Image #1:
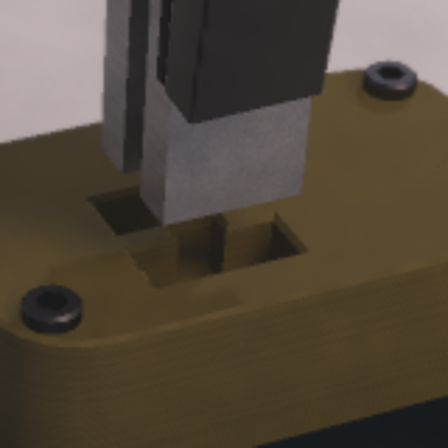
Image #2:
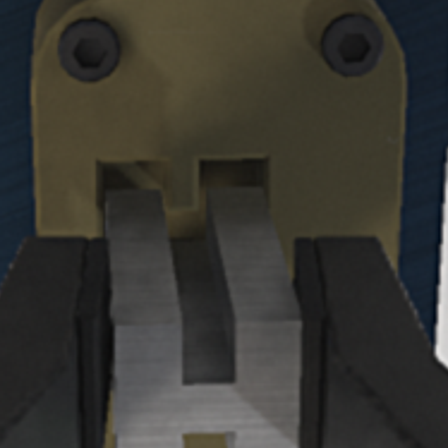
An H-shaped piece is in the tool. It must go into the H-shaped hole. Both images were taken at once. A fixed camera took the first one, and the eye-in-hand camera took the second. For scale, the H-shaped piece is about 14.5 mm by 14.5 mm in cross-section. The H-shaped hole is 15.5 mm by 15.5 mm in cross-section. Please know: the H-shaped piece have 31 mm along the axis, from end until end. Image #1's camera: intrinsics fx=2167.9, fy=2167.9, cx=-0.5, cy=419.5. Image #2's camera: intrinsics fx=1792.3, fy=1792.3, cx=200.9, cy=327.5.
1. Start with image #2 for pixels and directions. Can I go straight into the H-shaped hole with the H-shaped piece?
Yes. It's lined up and straight, so guide it straight in.
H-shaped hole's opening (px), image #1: (195, 224)
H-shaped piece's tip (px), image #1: (199, 170)
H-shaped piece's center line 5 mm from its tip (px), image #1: (202, 126)
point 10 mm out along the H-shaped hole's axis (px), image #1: (201, 138)
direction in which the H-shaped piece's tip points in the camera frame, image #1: [0.00, 0.77, 0.64]
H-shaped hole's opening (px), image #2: (183, 238)
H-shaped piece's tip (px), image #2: (184, 261)
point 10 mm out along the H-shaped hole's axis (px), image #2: (190, 277)
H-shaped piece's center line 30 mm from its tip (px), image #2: (208, 403)
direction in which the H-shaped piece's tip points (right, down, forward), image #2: [-0.07, -0.41, 0.91]
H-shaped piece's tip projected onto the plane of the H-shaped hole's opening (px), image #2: (179, 236)
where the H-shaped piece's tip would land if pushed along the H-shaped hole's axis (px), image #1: (195, 226)
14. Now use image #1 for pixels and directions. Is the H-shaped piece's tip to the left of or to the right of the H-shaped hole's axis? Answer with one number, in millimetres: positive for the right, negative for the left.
0.0
